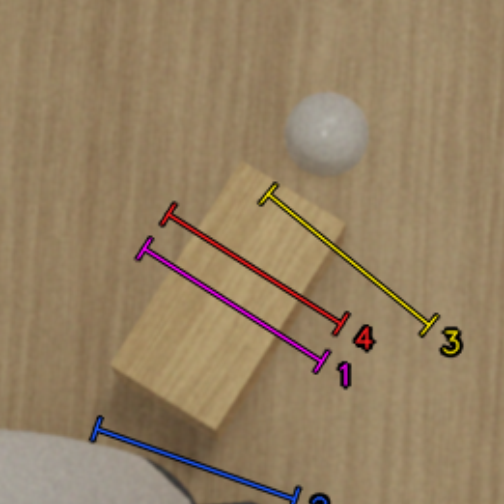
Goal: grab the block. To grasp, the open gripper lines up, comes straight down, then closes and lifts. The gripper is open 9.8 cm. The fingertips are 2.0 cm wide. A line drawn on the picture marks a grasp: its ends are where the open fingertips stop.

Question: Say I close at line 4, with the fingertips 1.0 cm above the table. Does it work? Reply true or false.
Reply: true
